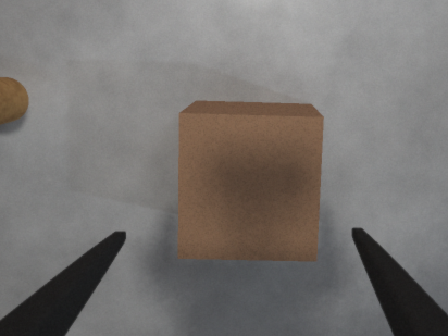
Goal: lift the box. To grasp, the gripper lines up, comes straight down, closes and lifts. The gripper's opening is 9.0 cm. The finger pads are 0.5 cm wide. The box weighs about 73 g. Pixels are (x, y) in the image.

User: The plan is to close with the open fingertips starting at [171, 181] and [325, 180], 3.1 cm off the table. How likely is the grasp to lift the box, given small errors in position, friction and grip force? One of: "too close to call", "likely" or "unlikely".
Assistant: likely
